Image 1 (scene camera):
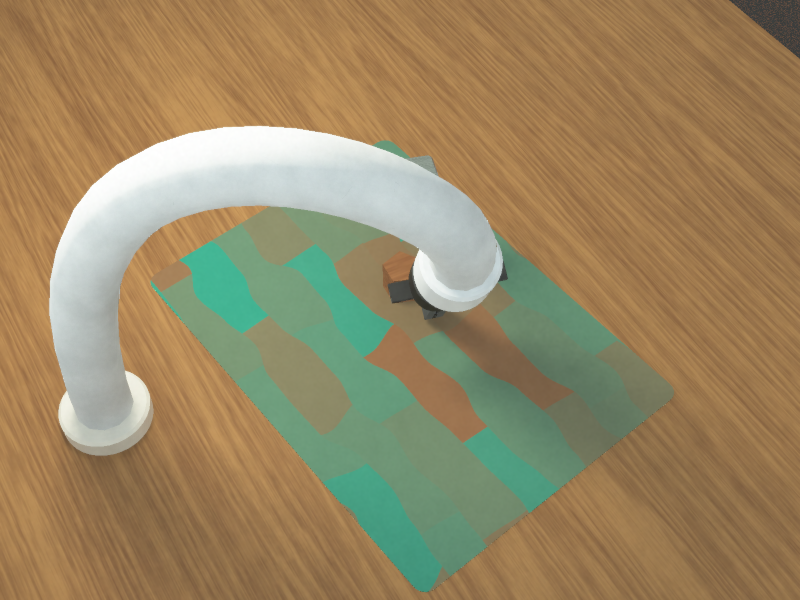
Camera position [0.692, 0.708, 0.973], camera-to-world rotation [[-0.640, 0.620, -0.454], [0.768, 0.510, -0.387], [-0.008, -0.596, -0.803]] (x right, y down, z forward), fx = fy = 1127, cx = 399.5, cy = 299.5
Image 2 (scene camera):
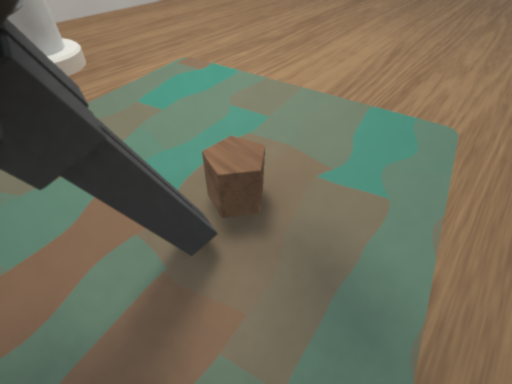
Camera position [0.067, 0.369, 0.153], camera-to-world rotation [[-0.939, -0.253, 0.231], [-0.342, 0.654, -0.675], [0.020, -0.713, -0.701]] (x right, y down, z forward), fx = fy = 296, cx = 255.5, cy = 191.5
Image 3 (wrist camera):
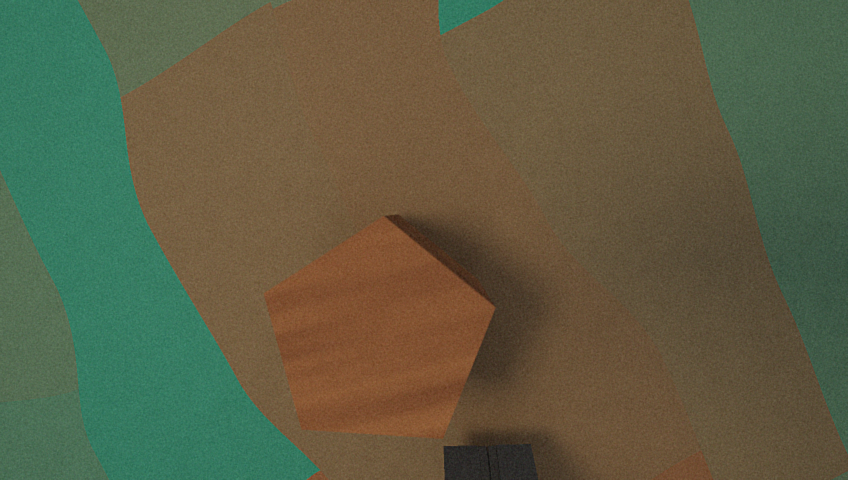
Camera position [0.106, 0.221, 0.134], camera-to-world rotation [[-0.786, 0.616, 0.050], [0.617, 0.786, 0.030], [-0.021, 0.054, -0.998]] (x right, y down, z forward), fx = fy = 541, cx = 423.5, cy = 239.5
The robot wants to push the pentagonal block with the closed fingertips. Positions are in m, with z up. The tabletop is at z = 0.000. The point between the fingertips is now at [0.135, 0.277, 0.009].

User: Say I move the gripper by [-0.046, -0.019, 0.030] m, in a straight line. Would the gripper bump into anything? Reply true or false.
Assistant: false

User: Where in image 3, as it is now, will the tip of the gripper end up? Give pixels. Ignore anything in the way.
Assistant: [643, 313]
